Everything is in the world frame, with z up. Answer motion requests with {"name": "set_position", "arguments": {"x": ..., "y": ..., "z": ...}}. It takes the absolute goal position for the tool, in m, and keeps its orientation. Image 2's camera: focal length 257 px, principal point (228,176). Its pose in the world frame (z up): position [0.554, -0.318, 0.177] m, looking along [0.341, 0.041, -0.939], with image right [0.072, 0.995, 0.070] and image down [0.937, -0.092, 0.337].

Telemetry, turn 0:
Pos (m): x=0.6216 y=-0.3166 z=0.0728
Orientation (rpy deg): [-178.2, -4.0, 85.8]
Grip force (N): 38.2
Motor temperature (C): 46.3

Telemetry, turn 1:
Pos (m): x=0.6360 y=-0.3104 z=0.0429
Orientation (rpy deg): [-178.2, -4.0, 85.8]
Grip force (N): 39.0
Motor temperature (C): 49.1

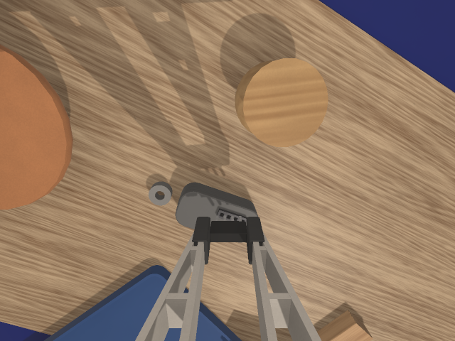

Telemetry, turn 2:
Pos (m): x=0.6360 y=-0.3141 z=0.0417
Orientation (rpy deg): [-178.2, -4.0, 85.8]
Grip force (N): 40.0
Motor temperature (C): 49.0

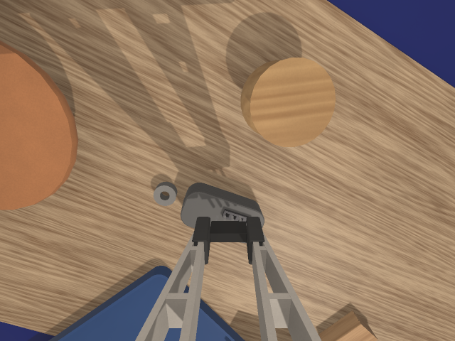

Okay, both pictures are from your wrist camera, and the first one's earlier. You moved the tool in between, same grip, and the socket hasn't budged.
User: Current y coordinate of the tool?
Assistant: -0.3141

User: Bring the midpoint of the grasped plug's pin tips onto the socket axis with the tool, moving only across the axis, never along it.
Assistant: {"name": "set_position", "arguments": {"x": 0.6402, "y": -0.3080, "z": 0.0417}}

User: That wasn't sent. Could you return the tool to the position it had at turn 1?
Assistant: {"name": "set_position", "arguments": {"x": 0.6360, "y": -0.3104, "z": 0.0429}}

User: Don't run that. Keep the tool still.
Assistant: {"name": "set_position", "arguments": {"x": 0.6360, "y": -0.3141, "z": 0.0417}}
